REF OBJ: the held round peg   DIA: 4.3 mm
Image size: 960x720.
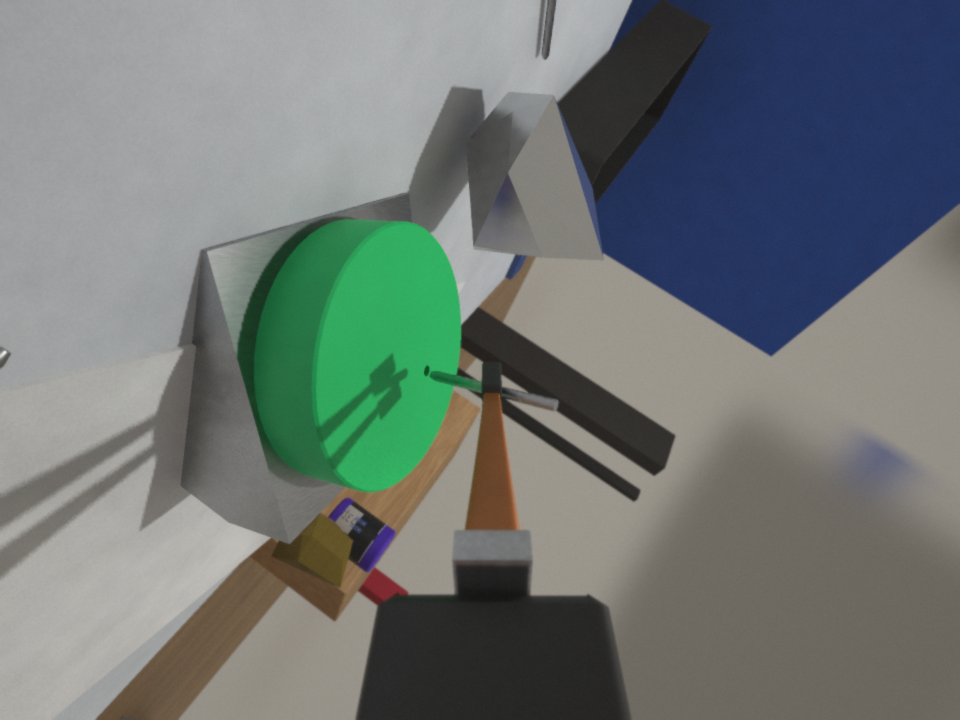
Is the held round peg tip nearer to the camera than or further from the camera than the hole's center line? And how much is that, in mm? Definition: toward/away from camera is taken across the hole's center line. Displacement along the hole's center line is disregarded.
15 mm nearer
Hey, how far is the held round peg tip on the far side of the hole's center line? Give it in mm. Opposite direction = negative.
-15
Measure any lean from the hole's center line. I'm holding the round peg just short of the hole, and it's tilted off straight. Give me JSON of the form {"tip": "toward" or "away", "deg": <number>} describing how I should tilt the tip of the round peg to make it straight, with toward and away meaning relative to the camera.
{"tip": "toward", "deg": 6}
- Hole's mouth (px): [426, 370]
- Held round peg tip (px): [431, 374]
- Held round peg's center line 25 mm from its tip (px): [485, 388]
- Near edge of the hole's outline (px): [424, 370]
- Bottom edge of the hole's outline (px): [425, 376]
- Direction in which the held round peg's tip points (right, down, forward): [-0.86, -0.19, 0.47]
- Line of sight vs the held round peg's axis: 57°
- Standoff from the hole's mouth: 10 mm
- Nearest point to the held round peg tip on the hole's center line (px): [447, 374]
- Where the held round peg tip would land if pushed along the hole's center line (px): [409, 370]
